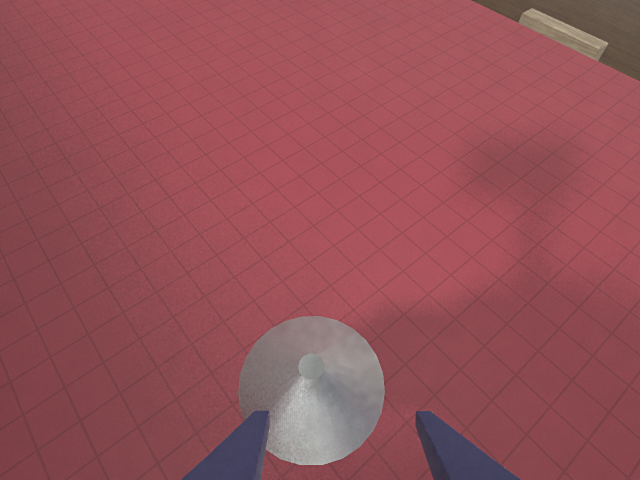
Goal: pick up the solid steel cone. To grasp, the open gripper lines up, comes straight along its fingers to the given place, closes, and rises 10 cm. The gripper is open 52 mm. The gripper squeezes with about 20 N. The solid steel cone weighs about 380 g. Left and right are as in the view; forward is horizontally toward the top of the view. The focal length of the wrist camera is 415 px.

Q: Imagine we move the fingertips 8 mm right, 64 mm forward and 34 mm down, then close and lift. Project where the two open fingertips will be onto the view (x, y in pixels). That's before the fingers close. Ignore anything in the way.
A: (299, 299) and (400, 299)

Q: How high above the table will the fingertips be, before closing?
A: 29 mm

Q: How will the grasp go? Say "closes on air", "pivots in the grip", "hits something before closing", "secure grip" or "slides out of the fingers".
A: closes on air
